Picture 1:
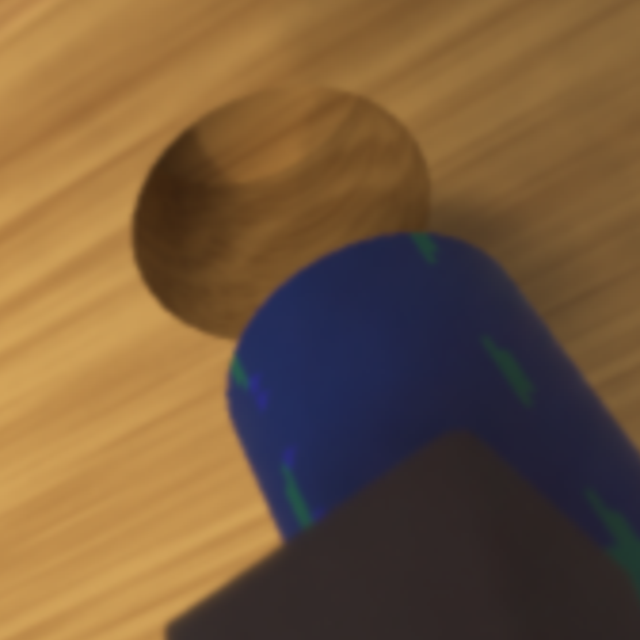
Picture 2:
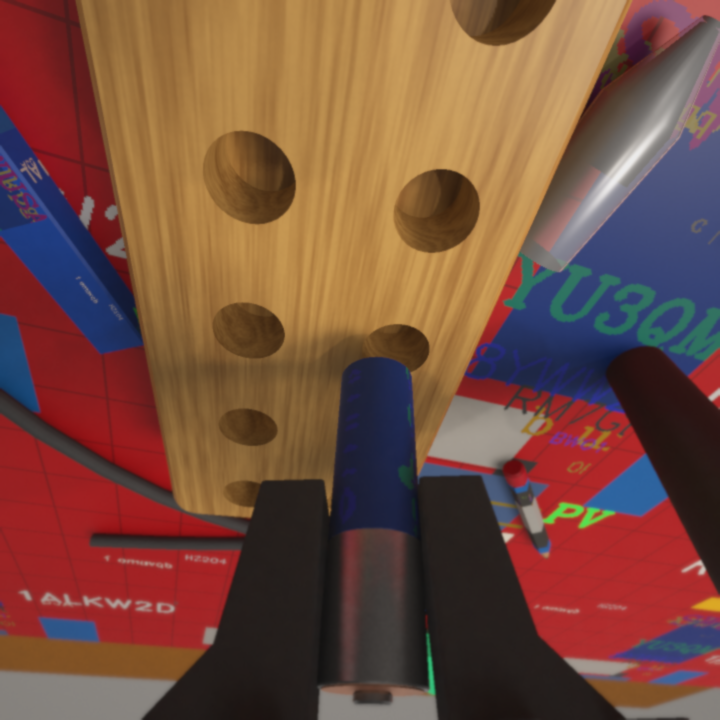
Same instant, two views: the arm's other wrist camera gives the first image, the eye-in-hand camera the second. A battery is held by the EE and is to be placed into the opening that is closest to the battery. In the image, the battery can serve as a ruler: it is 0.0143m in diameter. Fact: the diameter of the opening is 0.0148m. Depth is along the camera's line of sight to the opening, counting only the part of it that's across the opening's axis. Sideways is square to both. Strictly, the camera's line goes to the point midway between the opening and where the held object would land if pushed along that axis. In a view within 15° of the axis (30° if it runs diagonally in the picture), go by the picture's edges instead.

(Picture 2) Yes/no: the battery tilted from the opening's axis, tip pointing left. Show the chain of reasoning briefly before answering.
Tip at [376, 378]
50 mm back along its center line: [372, 691]
If it were straight, that would be at [390, 682]
The difference has a component of 20.8 px left
At about 8.37 px/mm, that's 20.8 / 8.37 = 2.5 mm
Its rear end leans asin(2.5 / 50) = 3° that way, so its tip points right
Answer: No
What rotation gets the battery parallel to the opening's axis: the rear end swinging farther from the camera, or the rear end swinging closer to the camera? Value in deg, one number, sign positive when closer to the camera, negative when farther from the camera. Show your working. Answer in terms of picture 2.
If it were straight, the battery would be seen about 44° from end-on
It's seen about 51° from end-on
Its rear end leans 51 - 44 = 7° farther from the camera, so its tip points closer to the camera
Answer: 7
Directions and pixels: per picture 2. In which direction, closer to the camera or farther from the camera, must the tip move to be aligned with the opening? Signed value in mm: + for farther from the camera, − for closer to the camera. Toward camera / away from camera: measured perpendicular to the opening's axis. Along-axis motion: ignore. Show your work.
Picture 2: tip at [376, 378], opening at [395, 351]
Picture 1: tip at [372, 362], opening at [279, 222]
Let g be the gap along the axis, d the offset away from picture 2's camera, and s the offset to the right in picture 2
s ≈ -4.4 mm
In picture 2 it looks 5.2 mm out along the axis: 0.65 g + 0.76 d + 0.03 s = 5.2
In picture 1 it looks 7.6 mm out along the axis: 0.56 g - 0.4 d - 0.72 s = 7.6
Solving: g = 8.0 mm, d = 0.2 mm
Answer: -0.2
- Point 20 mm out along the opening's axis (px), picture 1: [356, 489]
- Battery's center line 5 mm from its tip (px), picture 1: [407, 424]
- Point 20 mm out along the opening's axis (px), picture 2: [402, 422]
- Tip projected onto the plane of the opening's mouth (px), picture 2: [375, 353]
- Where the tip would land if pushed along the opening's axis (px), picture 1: [341, 266]
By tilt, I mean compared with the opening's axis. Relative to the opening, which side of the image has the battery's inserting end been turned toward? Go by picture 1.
Left
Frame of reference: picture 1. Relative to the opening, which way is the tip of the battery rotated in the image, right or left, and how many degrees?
Left, 7 degrees
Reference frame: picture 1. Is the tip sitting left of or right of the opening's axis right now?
Right
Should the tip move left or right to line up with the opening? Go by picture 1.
Left
